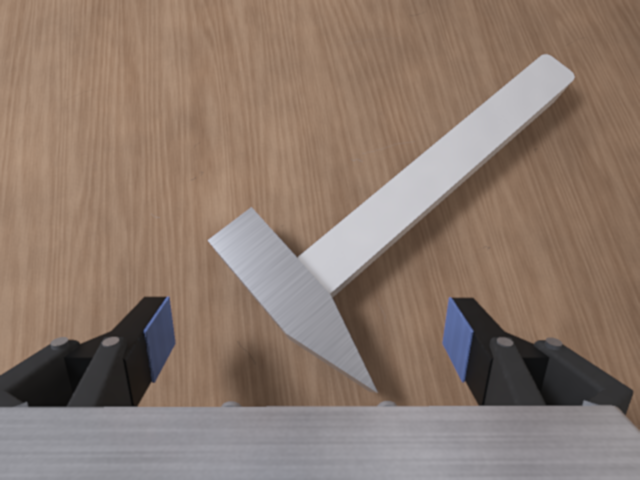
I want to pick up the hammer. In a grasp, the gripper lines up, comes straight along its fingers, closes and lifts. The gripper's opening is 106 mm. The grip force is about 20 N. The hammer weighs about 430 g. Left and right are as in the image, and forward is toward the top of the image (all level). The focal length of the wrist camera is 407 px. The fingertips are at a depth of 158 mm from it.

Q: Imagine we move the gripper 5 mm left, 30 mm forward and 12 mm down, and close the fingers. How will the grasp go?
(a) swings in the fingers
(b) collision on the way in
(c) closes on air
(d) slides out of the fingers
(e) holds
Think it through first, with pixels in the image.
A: Open fingertips: (177, 255) and (418, 257)
Their height above the table: 29 mm
Way in: clear.
The fingers overlap it by 4 mm from their tips.
They meet a corner or a slope.
That's too steep for friction to hold.
Answer: d

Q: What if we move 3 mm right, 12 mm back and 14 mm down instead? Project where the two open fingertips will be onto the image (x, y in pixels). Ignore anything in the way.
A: (188, 354) and (445, 354)

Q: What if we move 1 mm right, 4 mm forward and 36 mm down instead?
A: (200, 323) and (424, 324)
